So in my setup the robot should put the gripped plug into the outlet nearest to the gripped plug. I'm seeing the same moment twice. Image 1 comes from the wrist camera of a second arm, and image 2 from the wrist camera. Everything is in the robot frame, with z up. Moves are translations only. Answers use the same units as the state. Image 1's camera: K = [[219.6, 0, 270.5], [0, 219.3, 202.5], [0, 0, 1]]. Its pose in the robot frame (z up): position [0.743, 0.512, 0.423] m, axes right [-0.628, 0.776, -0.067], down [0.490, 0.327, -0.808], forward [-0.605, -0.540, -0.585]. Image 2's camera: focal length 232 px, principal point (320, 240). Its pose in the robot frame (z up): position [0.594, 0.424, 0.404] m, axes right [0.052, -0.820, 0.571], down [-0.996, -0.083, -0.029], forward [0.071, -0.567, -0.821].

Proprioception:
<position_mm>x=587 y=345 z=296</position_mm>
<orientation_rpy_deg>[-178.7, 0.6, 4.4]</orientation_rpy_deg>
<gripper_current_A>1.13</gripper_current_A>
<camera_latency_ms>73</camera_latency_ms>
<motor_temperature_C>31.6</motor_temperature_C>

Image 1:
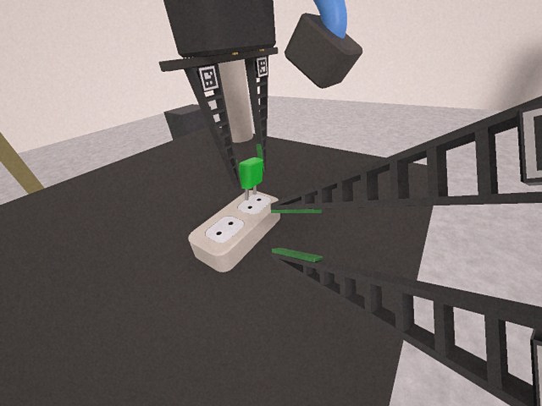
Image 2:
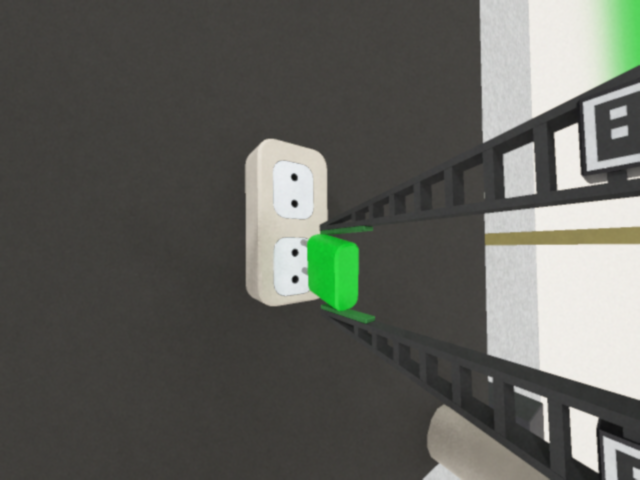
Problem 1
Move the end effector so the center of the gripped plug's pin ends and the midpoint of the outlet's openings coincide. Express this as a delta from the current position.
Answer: x=-7 y=-3 z=-15
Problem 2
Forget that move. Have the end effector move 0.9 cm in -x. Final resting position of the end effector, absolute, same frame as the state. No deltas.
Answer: x=578 y=345 z=296
